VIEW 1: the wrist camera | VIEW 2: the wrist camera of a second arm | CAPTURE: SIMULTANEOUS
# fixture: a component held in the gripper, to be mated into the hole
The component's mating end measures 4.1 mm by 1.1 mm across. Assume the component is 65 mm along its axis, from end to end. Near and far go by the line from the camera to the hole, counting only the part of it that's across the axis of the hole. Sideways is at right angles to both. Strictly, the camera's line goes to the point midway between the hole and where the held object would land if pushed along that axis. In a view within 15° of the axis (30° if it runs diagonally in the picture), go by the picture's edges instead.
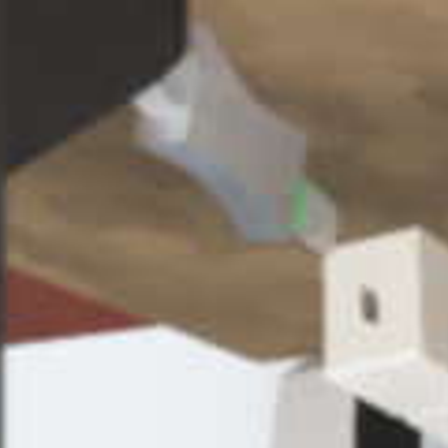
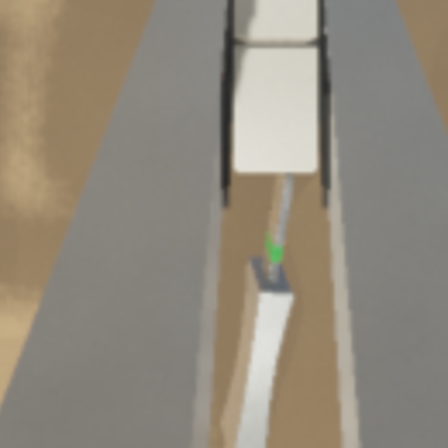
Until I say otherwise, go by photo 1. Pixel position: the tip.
(330, 238)
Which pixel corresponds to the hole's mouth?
(369, 299)
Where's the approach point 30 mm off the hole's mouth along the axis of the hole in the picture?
(164, 172)
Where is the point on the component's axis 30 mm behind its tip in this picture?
(182, 95)
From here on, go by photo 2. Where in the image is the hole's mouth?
(275, 151)
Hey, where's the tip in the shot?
(287, 170)
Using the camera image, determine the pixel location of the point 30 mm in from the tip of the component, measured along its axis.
(244, 427)
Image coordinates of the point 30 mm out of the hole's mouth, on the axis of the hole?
(275, 415)
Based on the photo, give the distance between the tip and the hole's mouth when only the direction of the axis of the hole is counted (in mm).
3.9 mm
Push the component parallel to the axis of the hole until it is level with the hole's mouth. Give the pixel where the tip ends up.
(287, 135)
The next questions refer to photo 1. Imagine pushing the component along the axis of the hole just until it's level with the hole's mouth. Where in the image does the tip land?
(354, 253)
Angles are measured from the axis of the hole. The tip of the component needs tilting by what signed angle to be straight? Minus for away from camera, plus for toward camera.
+7°
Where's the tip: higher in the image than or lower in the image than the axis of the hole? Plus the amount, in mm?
higher, 2.4 mm
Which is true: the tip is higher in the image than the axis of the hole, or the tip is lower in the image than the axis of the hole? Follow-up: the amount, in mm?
higher, 2.4 mm
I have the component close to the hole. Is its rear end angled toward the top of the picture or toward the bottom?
Top
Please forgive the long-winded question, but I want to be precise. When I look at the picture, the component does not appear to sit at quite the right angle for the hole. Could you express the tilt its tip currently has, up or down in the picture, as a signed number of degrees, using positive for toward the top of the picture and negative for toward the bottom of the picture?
-5°
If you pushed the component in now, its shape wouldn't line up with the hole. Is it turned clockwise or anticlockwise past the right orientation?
It's turned clockwise past it.
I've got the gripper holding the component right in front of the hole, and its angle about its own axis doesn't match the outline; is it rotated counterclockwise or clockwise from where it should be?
It's rotated 10° clockwise from where it should be.
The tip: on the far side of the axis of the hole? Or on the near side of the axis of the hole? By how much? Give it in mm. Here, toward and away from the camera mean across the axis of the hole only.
far side, 3.8 mm
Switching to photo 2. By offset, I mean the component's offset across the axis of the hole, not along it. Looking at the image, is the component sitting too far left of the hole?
No
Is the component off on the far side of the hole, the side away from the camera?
Yes
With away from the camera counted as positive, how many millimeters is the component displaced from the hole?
4.3 mm
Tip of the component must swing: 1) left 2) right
1
